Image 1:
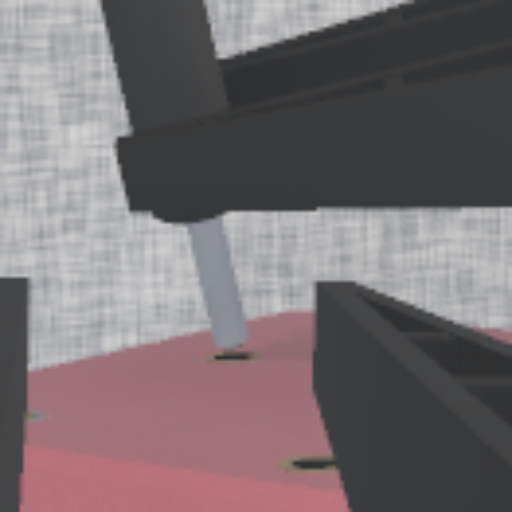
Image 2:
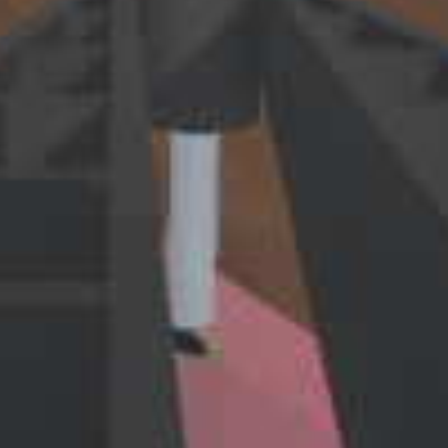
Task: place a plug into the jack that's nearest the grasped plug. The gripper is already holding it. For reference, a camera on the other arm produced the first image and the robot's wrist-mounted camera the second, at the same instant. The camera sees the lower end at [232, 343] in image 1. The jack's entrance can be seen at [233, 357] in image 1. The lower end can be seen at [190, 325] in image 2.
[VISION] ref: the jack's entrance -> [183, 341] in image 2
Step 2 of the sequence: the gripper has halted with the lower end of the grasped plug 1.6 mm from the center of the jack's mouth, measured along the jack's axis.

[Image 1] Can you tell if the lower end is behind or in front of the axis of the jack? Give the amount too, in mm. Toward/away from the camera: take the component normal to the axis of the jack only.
0.0 mm
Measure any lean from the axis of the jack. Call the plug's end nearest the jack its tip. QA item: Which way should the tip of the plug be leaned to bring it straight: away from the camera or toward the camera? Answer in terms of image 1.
The tip should be leaned 19° toward the camera.
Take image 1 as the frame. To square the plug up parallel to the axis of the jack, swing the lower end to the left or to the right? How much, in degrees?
left, 10°
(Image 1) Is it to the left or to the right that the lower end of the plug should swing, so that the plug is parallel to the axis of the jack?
left
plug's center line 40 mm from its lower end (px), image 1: [155, 16]
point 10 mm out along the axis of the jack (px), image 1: [230, 268]
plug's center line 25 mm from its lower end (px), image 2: [196, 33]
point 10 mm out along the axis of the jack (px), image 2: [227, 240]
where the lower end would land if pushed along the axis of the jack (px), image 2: [183, 341]
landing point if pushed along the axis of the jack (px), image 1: [232, 357]
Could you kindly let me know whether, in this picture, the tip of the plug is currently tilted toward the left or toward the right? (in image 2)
The tip is tilted toward the right.
